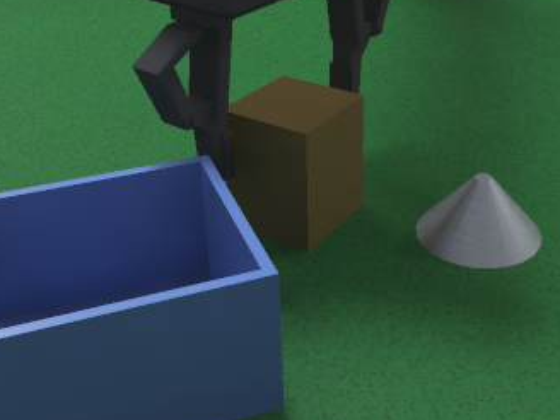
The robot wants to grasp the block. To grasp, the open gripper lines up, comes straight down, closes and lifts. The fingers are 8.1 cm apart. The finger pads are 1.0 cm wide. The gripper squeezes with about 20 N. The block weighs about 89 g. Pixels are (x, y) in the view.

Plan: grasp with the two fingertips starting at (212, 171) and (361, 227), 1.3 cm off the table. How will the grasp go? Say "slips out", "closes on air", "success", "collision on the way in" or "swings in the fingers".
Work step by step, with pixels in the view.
Way in: clear.
The fingers overlap it by 4.1 cm from their tips.
Width at the pads: 4.2 cm
Once gripped, the pads press on it head-on.
Weight: about 89 g
Center of mass: (295, 160), 1.0 cm horizontally from the middle of where it's gripped
The pads can hold that.
Answer: success
